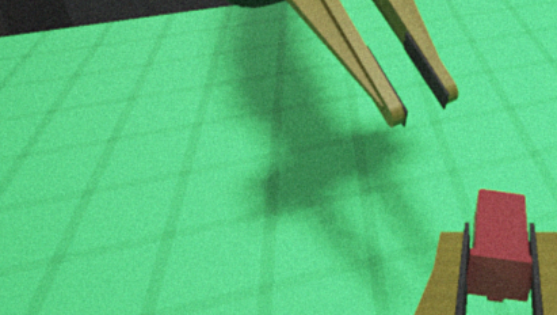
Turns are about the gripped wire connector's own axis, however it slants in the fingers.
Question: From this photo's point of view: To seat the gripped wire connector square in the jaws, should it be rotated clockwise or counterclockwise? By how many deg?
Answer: Counterclockwise, 9 degrees

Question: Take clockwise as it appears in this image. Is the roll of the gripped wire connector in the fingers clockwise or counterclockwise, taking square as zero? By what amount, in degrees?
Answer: Clockwise, 9 degrees

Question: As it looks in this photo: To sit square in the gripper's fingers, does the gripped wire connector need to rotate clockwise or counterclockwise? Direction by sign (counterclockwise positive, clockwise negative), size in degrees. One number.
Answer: 9

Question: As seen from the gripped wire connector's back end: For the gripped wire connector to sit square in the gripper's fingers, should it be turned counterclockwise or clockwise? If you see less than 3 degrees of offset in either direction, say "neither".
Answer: Counterclockwise
